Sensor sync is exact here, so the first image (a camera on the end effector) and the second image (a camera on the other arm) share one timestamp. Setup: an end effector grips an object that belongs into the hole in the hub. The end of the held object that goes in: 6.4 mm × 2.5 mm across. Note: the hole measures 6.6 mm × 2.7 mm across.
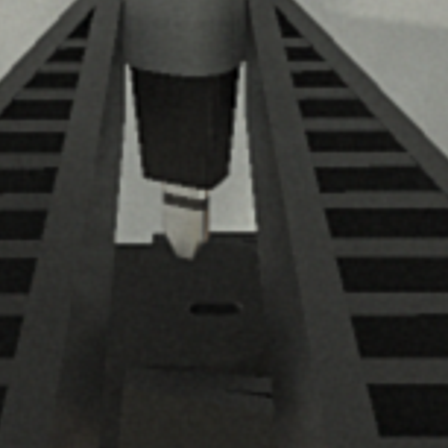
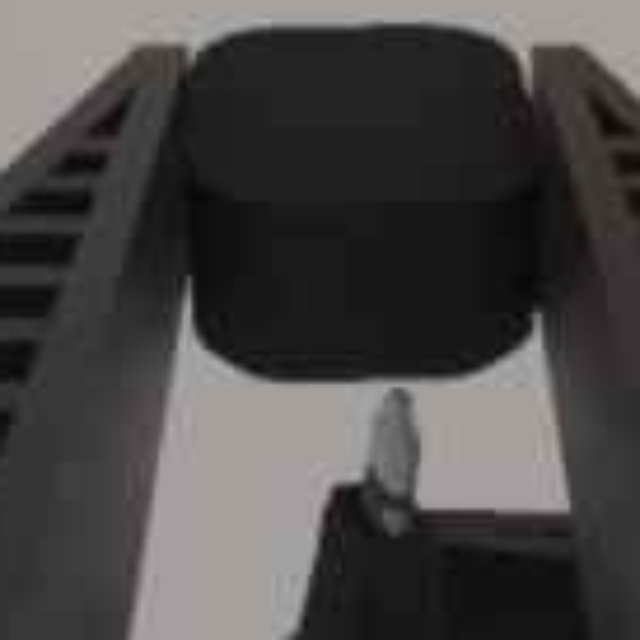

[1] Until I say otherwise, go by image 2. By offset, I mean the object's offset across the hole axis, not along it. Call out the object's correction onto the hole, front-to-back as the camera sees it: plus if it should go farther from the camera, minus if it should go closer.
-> -3 mm
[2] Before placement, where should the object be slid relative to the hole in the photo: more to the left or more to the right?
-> It should be slid more to the right.
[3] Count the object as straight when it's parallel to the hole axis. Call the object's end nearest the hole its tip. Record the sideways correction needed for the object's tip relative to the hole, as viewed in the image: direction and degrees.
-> Left, 7°
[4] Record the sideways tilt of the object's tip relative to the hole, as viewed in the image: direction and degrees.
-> Right, 7°
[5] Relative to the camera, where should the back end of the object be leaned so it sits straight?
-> Away from the camera
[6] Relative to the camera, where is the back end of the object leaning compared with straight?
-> Toward the camera
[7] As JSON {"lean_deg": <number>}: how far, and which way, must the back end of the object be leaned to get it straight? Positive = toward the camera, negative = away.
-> {"lean_deg": -4}
